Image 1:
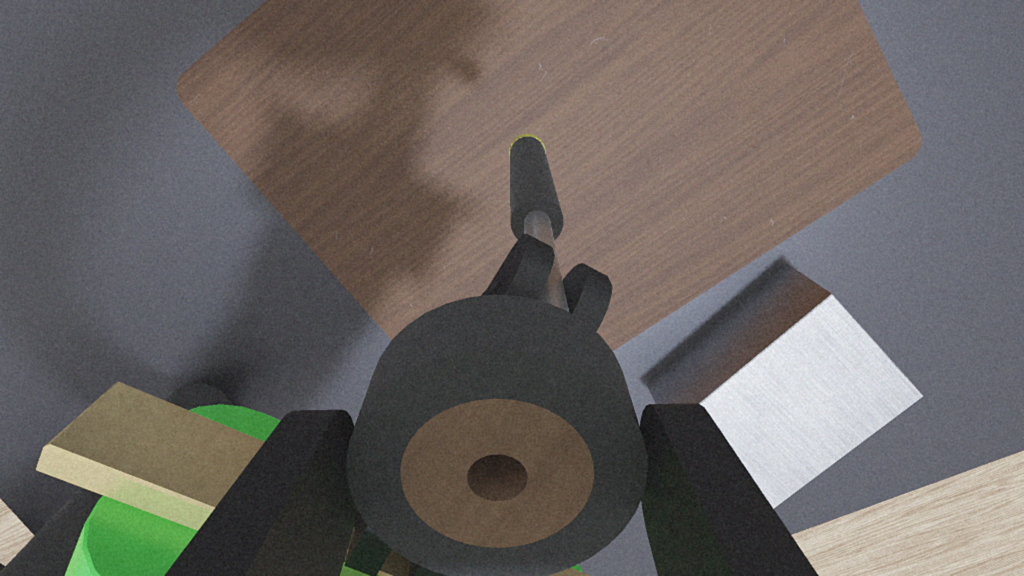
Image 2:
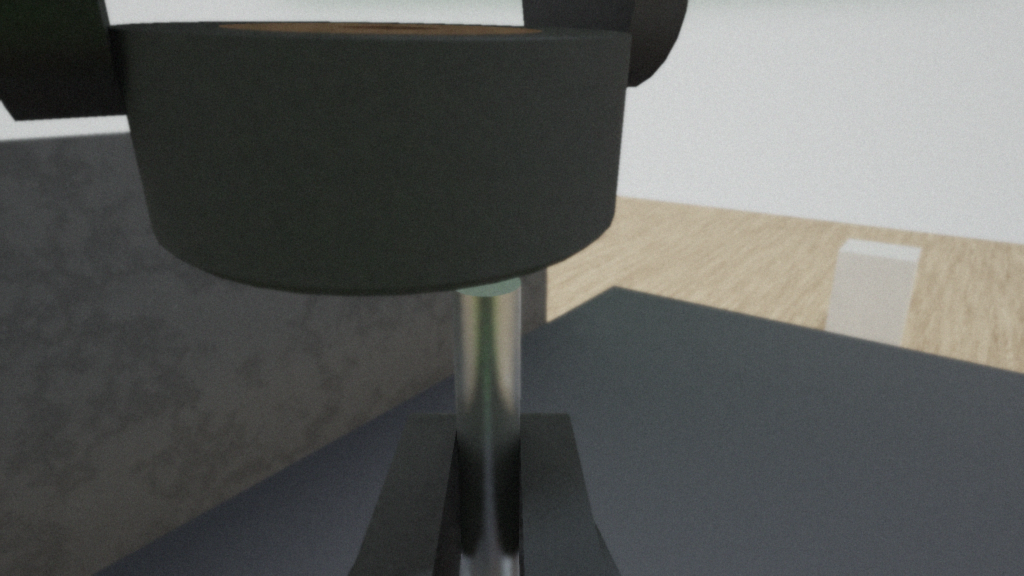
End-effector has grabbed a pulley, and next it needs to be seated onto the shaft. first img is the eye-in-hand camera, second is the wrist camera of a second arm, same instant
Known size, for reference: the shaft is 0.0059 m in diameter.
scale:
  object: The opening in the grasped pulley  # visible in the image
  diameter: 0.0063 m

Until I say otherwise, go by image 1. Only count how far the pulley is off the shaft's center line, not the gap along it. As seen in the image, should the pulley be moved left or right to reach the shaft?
Right

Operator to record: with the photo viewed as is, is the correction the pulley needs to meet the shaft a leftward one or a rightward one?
Rightward

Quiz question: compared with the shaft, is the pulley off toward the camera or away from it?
Away from it

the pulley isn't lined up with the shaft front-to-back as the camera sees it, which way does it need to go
forward, toward the camera

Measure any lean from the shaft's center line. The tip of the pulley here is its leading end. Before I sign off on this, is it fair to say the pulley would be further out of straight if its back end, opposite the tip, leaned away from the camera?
Yes

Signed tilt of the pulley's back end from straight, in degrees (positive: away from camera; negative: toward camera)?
+2°
